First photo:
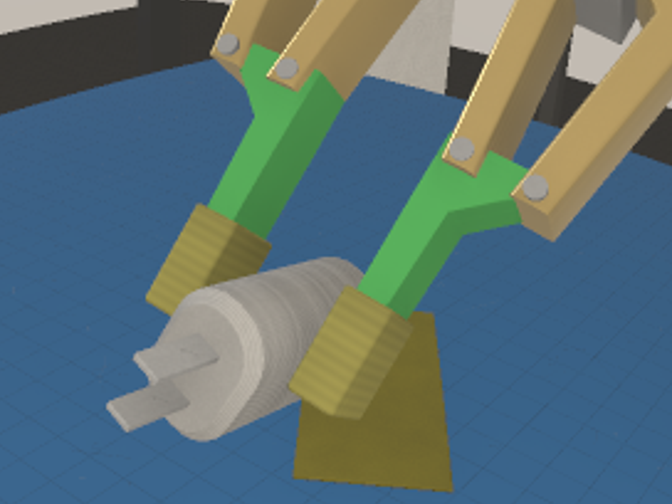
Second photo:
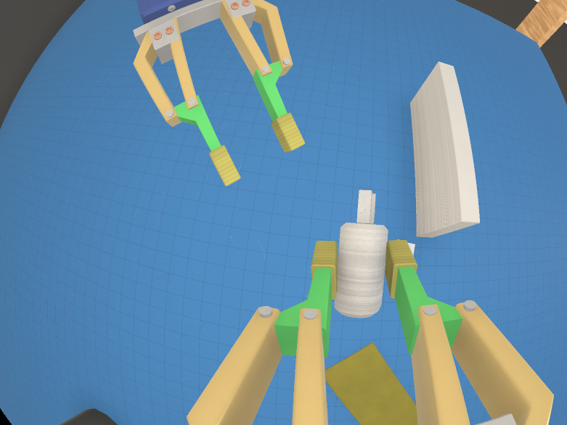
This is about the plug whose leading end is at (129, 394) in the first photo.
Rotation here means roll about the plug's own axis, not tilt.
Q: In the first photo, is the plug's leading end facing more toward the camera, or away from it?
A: Toward
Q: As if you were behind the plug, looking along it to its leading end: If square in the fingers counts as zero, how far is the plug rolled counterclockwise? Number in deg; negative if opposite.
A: 15
